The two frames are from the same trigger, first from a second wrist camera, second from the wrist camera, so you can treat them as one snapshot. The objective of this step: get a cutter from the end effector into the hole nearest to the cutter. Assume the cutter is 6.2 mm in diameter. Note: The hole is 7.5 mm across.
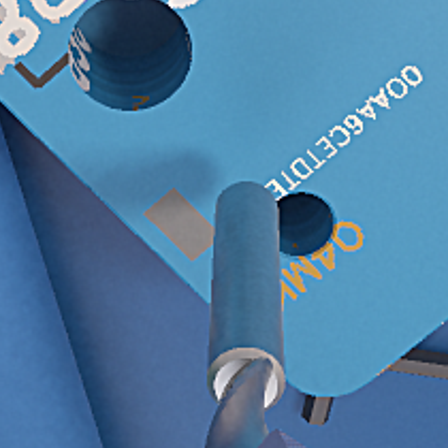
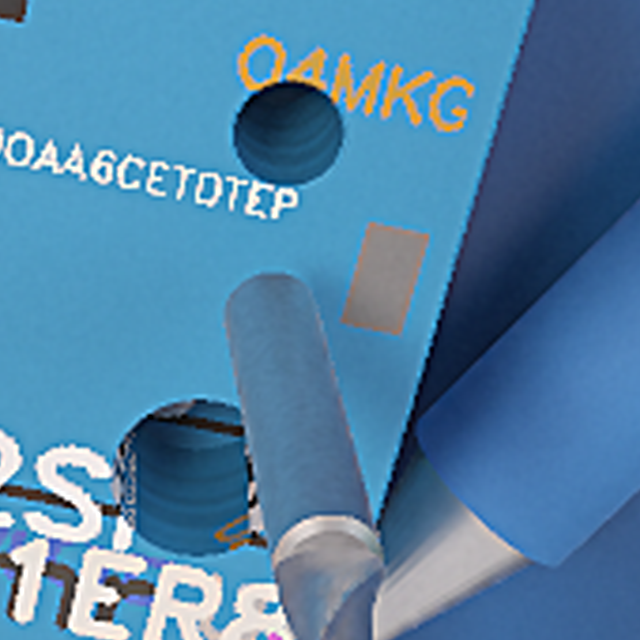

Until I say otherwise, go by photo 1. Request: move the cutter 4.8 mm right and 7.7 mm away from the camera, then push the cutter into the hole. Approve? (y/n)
No. Tilt the cutter's rear end 5 degrees right, pivoting on its leading end. Then make that move, and guide it straight in.
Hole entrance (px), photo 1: (299,225)
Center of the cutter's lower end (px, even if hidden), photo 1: (246,207)
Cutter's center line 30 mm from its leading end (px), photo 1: (246,369)
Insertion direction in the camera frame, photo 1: [-0.04, -0.30, 0.95]
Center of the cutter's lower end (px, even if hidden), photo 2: (269,310)
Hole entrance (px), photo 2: (288,136)
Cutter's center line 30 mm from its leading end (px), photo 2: (323,545)
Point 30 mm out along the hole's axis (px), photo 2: (306,310)
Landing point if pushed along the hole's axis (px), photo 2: (265,260)
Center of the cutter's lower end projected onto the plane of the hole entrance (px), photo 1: (239,172)
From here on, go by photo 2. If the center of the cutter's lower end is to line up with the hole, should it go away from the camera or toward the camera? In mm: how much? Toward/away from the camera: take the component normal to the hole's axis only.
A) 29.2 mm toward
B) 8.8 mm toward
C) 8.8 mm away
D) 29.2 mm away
B
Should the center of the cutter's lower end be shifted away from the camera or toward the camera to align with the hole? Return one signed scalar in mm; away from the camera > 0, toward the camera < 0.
-8.8
